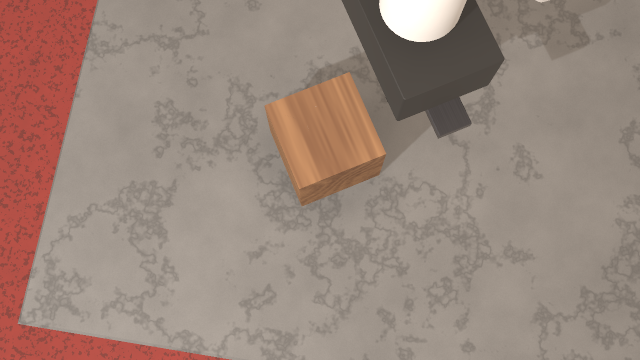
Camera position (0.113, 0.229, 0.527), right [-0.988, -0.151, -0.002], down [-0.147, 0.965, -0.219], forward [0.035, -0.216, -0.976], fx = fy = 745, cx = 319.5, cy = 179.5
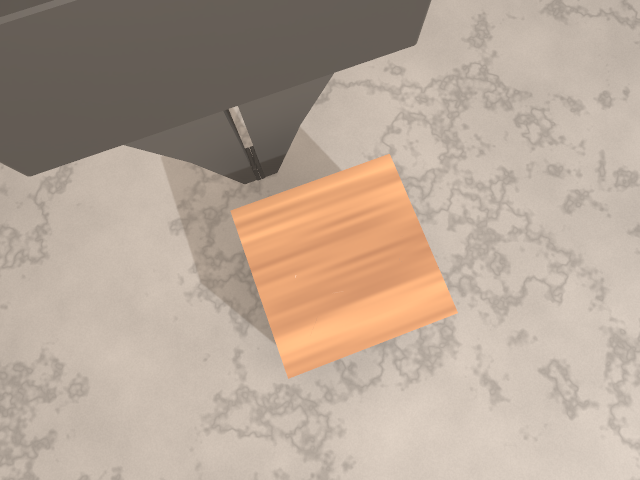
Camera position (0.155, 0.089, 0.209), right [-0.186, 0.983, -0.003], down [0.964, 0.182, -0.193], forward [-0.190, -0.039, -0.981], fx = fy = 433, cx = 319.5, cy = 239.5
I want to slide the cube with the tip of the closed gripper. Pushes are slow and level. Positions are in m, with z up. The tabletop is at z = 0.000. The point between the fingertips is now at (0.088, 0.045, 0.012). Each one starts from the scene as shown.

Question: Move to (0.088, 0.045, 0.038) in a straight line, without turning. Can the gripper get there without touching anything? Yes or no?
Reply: Yes

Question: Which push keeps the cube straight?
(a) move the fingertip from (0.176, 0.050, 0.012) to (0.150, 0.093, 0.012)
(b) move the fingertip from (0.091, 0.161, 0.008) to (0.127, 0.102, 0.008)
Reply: (b)

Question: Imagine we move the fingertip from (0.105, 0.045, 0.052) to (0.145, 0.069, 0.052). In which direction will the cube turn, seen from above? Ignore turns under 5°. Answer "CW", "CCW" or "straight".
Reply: CCW

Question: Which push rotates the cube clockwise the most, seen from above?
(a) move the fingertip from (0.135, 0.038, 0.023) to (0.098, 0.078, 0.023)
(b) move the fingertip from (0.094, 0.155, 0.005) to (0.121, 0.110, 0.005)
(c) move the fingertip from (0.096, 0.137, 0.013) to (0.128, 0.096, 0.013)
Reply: (a)
